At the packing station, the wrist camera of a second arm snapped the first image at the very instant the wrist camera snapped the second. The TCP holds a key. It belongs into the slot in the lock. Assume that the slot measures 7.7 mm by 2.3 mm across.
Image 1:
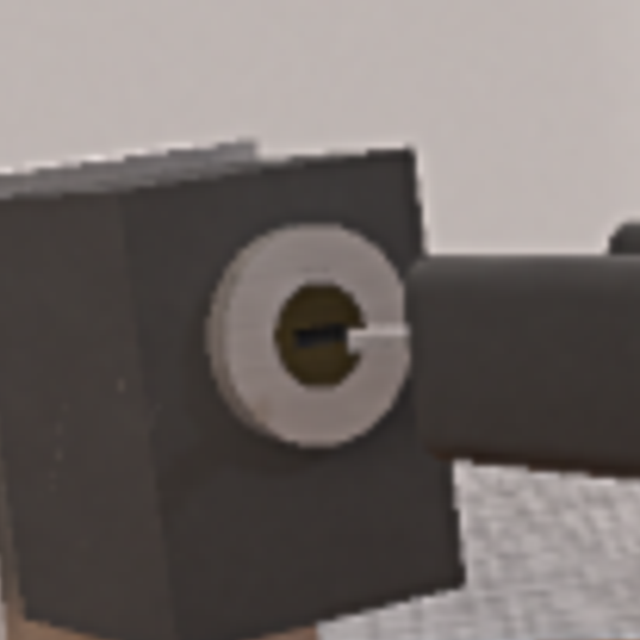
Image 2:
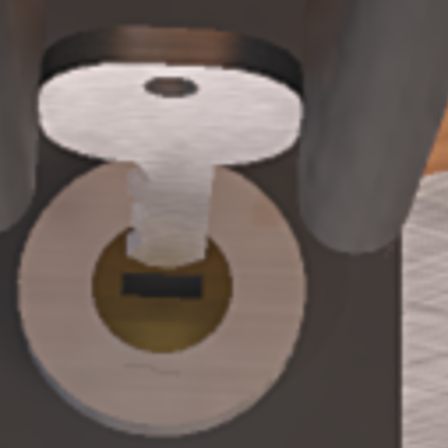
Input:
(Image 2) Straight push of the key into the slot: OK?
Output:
Yes. It's lined up and straight, so push it straight in.
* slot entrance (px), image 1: (320, 335)
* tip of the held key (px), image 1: (358, 337)
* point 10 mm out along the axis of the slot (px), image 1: (365, 336)
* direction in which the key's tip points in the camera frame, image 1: [-0.48, 0.05, 0.88]
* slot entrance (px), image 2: (162, 285)
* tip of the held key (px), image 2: (163, 257)
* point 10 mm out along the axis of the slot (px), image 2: (163, 252)
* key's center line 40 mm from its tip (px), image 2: (171, 83)
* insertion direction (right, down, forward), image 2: [-0.04, 0.37, 0.93]
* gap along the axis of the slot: 8.4 mm
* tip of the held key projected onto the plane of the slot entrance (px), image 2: (162, 285)
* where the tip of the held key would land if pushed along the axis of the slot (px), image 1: (320, 335)
